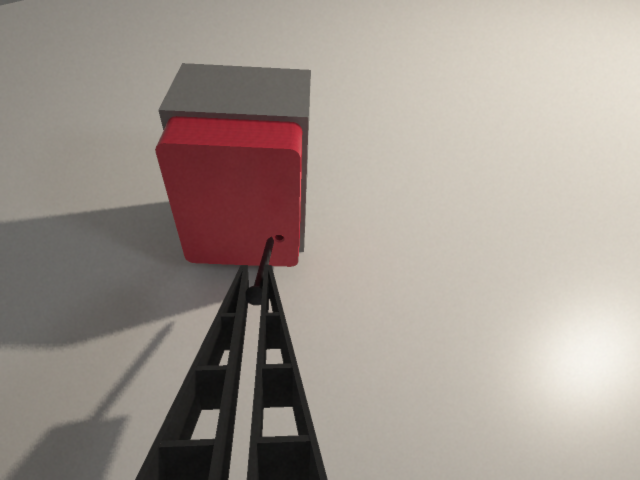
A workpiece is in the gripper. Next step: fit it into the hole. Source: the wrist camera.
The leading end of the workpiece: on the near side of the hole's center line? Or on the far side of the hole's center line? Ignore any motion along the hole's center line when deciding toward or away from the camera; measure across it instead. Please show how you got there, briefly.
Leading end at (271, 236), hole at (279, 238)
Gap along the axis ≈ 7.7 mm
Pushed straight in, it lands at (273, 225)
Its miss has a component of 12.7 px to the near side
Scale that way ≈ 1.43 px/mm
Offset = 12.7 / 1.43 = 8.9 mm
So: Near side

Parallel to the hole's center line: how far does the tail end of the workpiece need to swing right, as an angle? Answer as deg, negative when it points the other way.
3

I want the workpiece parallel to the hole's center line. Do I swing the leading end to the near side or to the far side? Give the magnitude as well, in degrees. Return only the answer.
Near side, 23°
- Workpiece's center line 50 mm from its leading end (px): (256, 292)
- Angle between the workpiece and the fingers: 8°
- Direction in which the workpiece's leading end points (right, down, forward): [0.00, -0.40, 0.91]
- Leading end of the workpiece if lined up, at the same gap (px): (277, 250)
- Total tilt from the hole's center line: 23°
